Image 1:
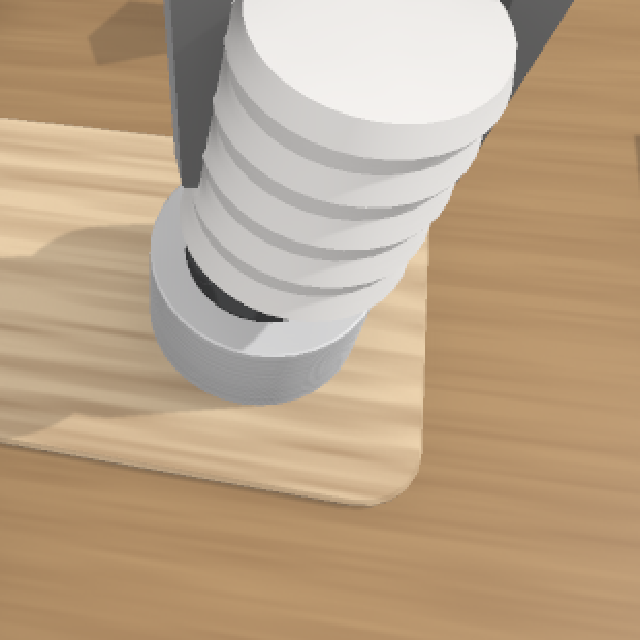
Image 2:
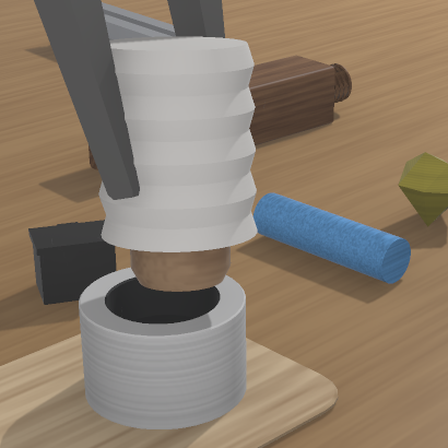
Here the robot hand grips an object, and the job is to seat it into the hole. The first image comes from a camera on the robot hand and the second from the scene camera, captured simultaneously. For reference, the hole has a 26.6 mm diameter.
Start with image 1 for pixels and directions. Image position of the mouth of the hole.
[264, 250]
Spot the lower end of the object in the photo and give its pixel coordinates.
[277, 261]
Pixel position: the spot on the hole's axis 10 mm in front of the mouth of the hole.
[270, 222]
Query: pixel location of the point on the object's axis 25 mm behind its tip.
[315, 169]
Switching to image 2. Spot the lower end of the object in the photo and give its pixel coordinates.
[181, 279]
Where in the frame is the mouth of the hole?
[162, 297]
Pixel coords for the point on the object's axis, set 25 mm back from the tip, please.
[177, 175]
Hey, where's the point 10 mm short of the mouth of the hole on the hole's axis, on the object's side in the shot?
[161, 259]
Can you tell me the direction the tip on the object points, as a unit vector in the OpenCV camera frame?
[0.00, 0.96, 0.29]
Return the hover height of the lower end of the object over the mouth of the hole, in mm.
6
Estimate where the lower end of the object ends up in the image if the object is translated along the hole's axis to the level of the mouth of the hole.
[182, 301]
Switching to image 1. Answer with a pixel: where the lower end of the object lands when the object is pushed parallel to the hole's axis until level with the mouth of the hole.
[273, 276]
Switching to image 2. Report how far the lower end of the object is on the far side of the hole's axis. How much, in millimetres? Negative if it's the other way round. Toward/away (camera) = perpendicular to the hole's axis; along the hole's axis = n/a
-2
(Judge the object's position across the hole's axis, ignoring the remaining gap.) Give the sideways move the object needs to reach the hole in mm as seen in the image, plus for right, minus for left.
-5 mm
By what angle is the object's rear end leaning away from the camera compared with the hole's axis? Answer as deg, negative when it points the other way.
9
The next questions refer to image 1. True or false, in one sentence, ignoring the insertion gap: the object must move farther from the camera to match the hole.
True, it must move farther from the camera.
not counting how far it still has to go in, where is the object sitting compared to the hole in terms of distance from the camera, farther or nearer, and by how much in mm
nearer, 5 mm
